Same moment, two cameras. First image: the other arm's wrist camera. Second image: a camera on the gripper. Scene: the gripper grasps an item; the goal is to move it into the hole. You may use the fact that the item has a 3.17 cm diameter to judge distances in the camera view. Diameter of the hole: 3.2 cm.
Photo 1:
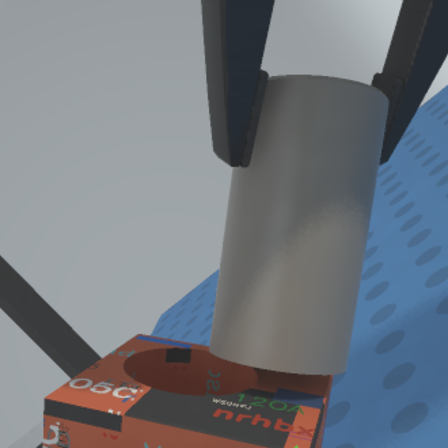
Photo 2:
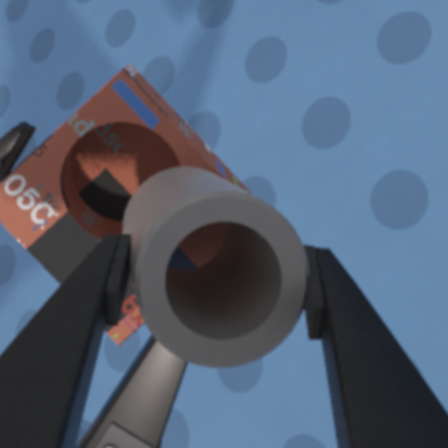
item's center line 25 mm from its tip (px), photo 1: [291, 251]

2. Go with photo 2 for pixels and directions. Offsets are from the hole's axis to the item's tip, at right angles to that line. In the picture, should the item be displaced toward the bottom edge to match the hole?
No
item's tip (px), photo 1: [276, 358]
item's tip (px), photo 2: [184, 228]

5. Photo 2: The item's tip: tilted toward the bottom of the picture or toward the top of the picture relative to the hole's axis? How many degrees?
6° down
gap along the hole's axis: 5 mm
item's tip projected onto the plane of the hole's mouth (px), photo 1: [273, 378]
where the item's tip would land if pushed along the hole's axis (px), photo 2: [184, 223]

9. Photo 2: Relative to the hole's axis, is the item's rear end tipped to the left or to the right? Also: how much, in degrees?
6° right
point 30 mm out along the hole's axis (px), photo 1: [202, 243]
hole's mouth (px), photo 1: [190, 369]
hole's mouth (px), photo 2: [121, 182]
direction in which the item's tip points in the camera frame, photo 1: [-0.12, 0.98, 0.13]
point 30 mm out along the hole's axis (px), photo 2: [111, 210]

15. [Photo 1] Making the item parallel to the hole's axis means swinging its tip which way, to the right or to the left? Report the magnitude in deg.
1° right
